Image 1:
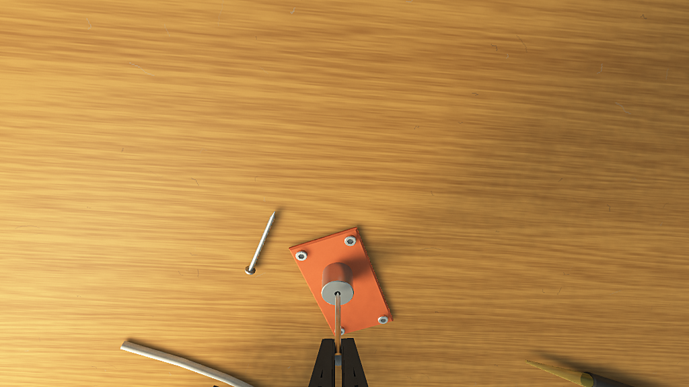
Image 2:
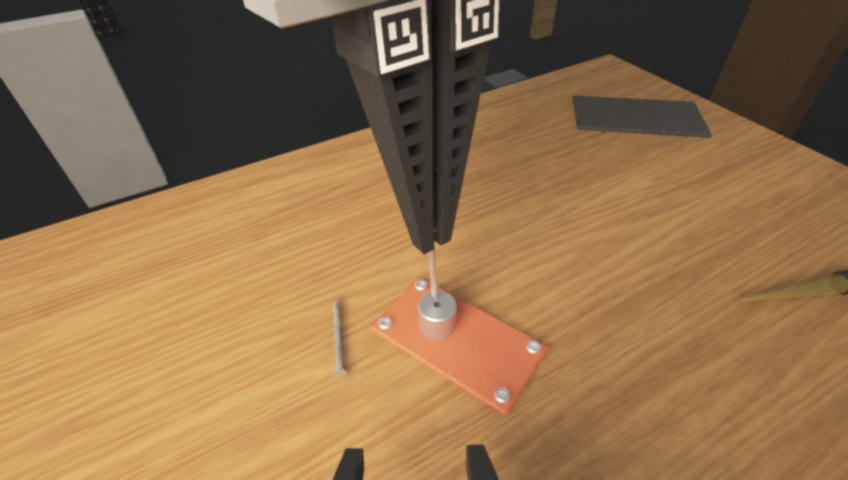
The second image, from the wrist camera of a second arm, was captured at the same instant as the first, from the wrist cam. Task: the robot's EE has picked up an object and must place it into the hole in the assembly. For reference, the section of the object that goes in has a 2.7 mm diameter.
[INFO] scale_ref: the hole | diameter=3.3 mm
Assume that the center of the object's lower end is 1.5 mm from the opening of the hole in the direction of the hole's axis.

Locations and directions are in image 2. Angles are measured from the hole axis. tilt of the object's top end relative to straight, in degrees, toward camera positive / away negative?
-4°
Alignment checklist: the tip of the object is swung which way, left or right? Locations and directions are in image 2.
right
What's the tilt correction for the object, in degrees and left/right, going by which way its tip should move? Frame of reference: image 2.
3° left
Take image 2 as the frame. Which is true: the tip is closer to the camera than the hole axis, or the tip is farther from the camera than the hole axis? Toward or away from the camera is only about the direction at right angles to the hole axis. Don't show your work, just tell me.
farther
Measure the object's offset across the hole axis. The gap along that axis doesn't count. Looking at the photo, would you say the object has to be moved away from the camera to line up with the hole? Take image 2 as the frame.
No
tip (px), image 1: (337, 292)
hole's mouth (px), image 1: (337, 293)
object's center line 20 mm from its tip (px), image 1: (337, 320)
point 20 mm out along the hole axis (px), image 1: (337, 323)
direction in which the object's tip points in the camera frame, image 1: [-0.02, -0.37, 0.93]
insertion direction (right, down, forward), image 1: [-0.02, -0.44, 0.90]
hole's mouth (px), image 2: (437, 304)
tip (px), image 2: (434, 299)
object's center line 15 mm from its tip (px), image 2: (433, 275)
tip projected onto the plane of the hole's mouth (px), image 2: (434, 301)
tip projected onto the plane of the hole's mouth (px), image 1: (337, 290)
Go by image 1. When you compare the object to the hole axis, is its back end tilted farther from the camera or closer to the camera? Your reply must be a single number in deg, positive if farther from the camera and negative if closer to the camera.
-4
